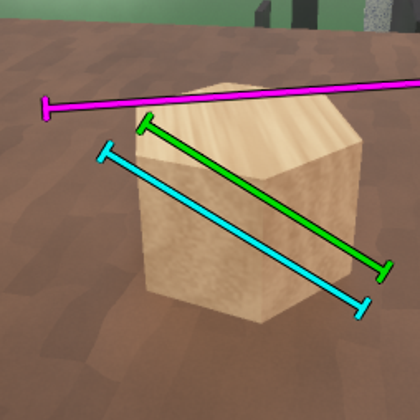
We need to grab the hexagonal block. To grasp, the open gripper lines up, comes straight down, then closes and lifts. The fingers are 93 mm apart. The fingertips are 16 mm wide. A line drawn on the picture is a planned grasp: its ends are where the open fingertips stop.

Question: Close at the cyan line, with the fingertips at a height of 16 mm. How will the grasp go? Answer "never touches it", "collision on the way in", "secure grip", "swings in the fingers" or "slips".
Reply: secure grip
